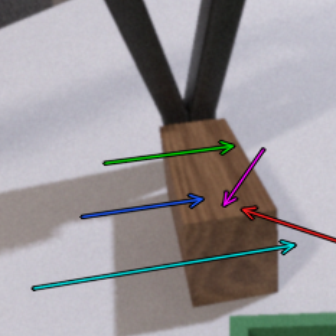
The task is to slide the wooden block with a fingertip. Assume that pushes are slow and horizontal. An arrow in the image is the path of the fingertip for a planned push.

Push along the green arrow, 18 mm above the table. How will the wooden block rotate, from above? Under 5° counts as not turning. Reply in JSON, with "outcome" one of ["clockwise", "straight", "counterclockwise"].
{"outcome": "clockwise"}
